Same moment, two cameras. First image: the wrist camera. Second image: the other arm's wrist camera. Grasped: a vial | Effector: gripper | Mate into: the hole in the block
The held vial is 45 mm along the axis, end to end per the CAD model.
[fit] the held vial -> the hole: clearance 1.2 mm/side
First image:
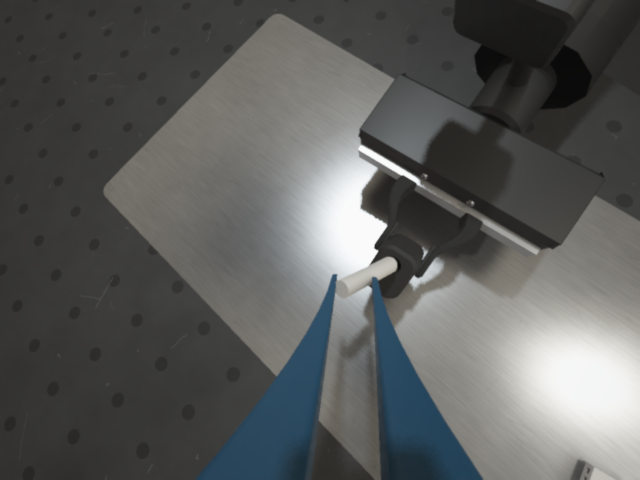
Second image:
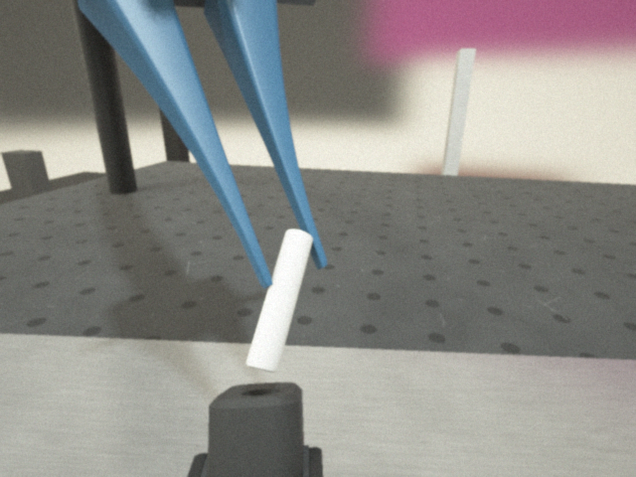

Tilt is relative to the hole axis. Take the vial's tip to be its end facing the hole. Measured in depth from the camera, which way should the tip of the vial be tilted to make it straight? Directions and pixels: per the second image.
Away from the camera

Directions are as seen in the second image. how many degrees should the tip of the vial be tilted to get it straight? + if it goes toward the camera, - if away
-8.0°

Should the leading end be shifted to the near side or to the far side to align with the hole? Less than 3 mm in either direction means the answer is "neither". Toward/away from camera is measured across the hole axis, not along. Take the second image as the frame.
far side

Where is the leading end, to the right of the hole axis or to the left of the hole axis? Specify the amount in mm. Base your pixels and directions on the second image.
0.1 mm right

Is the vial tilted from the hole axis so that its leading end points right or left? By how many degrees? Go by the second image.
17.6° left

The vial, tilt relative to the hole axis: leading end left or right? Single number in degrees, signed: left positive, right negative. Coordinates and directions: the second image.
17.6
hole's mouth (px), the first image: (391, 265)
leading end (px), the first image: (390, 264)
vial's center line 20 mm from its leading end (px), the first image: (371, 274)
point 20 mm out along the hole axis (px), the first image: (383, 277)
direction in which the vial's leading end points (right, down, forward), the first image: [0.71, -0.23, 0.67]
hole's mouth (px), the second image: (261, 392)
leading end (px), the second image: (261, 369)
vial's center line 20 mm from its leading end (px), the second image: (279, 305)
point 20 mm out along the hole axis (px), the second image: (260, 325)
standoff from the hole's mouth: 7.1 mm
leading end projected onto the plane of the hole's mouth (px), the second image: (261, 394)
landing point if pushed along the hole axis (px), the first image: (393, 260)

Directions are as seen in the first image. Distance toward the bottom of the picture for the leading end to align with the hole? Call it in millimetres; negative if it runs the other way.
3.6

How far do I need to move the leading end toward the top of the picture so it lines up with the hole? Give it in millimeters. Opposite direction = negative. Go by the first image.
-3.6

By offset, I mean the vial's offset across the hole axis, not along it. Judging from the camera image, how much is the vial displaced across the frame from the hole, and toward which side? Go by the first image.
1.1 mm toward the right

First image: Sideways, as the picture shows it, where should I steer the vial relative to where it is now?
Further left
